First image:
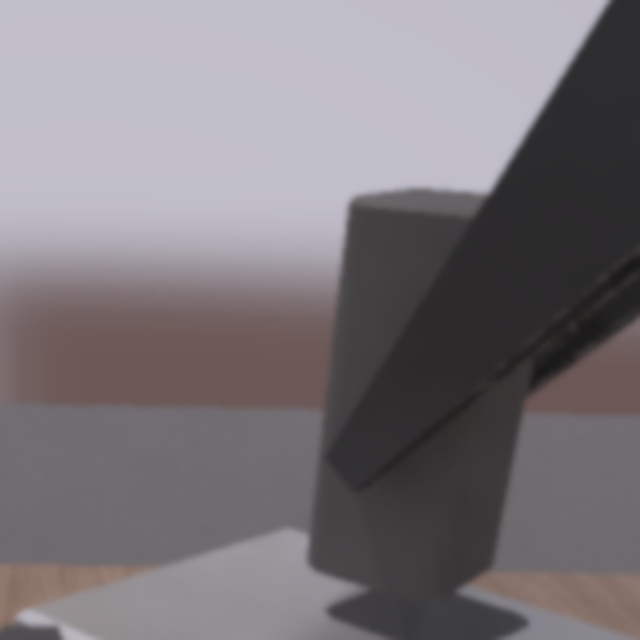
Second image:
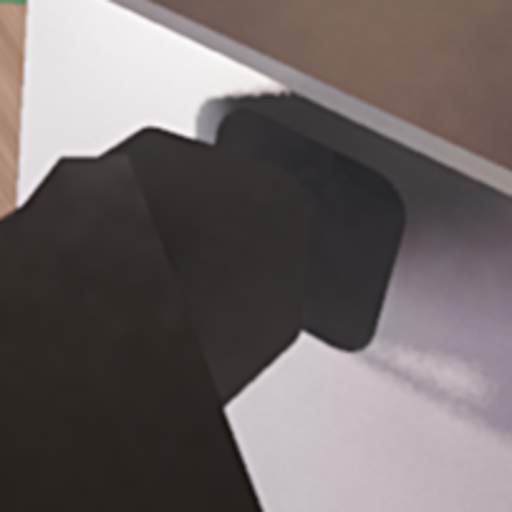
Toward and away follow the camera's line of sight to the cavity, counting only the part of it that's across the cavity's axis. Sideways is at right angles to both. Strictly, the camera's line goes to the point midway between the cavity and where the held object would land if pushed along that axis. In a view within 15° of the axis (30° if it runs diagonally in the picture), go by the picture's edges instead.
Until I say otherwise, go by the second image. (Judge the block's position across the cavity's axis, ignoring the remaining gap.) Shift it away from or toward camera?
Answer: Toward
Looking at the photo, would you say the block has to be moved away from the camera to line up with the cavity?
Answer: No
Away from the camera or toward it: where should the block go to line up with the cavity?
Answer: Toward it
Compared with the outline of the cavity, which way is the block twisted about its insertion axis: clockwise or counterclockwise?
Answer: It's twisted counterclockwise.
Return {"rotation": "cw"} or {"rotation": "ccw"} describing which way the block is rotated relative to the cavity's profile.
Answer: {"rotation": "ccw"}
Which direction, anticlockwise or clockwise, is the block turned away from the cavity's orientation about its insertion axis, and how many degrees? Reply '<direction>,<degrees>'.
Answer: anticlockwise,8
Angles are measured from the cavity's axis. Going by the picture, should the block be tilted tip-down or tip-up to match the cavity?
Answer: tip-down
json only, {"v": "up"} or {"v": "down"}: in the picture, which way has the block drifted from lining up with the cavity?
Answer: {"v": "up"}
